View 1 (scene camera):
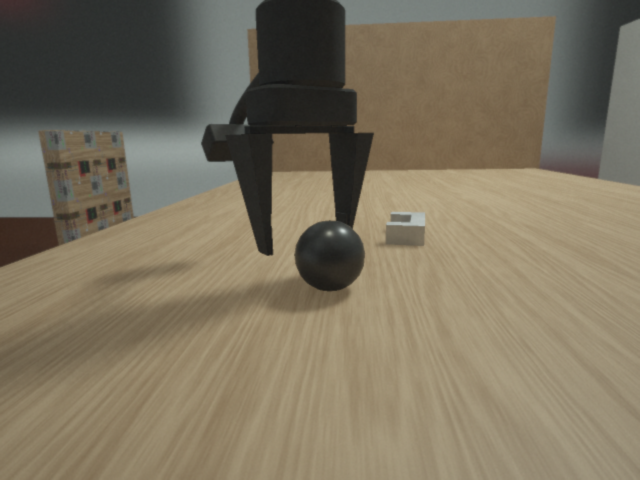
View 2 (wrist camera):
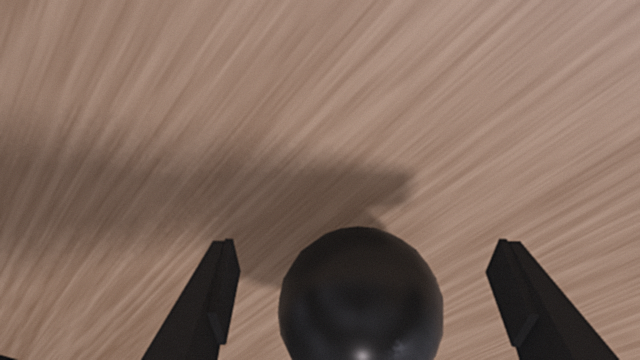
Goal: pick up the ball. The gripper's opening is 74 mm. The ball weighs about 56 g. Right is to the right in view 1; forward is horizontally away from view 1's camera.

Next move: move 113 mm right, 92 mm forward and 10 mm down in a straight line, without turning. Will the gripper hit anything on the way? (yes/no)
yes
